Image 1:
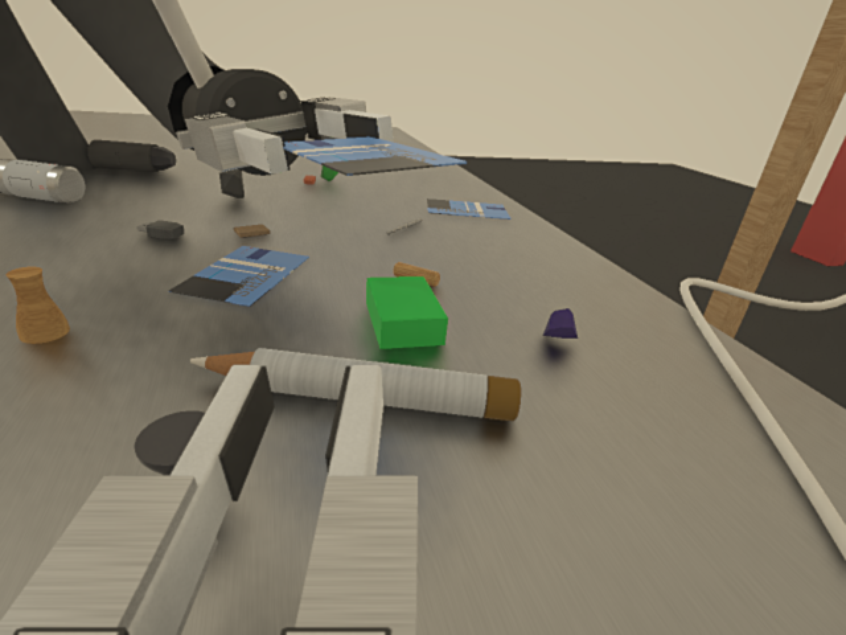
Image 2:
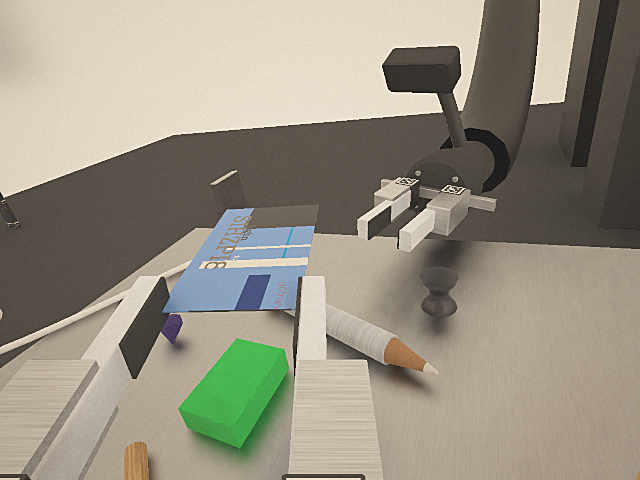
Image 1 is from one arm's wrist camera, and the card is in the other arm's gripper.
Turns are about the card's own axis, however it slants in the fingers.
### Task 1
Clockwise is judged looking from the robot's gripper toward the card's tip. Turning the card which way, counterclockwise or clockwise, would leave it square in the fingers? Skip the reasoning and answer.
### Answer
clockwise
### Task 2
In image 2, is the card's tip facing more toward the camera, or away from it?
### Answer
away
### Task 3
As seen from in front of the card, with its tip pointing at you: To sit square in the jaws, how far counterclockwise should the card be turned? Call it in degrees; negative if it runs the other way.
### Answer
+6
